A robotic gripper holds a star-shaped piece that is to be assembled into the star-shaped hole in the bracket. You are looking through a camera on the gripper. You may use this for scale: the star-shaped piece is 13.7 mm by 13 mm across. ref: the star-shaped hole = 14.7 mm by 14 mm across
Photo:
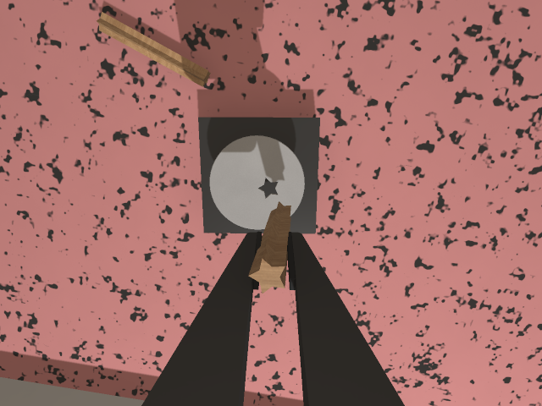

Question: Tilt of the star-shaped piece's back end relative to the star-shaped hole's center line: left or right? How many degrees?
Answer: 4 degrees left

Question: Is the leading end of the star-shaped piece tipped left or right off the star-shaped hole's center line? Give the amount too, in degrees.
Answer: 4 degrees right

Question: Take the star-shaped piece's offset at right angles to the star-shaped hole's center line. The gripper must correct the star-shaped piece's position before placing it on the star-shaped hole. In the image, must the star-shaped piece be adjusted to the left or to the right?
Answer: To the left

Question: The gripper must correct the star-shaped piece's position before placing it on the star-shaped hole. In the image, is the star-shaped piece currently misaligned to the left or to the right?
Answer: To the right

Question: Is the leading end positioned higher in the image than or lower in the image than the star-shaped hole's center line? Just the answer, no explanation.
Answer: lower

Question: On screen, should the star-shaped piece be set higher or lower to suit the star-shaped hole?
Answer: higher

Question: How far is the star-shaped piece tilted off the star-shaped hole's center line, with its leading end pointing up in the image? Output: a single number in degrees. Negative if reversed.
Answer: 0
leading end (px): [282, 211]
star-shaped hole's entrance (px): [269, 188]
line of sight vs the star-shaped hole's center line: 10 degrees
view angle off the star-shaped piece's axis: 15 degrees
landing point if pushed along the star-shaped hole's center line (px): [281, 204]
